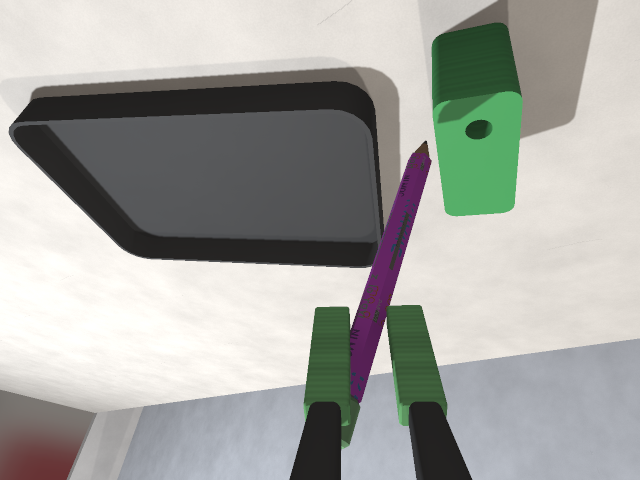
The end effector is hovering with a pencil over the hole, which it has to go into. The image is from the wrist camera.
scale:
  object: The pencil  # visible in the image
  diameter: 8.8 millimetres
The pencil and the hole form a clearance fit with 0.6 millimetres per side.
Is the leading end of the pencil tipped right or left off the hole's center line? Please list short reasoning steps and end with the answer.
Leading end at (425, 141)
50 mm back along its center line: (393, 244)
If it were straight, that would be at (425, 252)
The difference has a component of 31.0 px left
At about 3.21 px/mm, that's 31.0 / 3.21 = 9.7 mm
Its rear end leans asin(9.7 / 50) = 11° that way, so its leading end points right
Answer: Right
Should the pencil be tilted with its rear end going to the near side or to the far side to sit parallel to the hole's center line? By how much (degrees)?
Far side, 4°
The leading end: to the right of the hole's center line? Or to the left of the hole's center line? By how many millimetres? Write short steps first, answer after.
Leading end at (425, 141), hole at (478, 129)
Gap along the axis ≈ 7.4 mm
Pushed straight in, it lands at (425, 128)
Its miss has a component of 52.9 px left
Scale that way ≈ 2.71 px/mm
Offset = 52.9 / 2.71 = 19.5 mm
Answer: Left, 19.5 mm
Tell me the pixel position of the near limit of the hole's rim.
(478, 119)
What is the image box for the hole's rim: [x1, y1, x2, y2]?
[465, 119, 492, 139]
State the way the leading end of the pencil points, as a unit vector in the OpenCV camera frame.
[0.34, -0.77, 0.54]
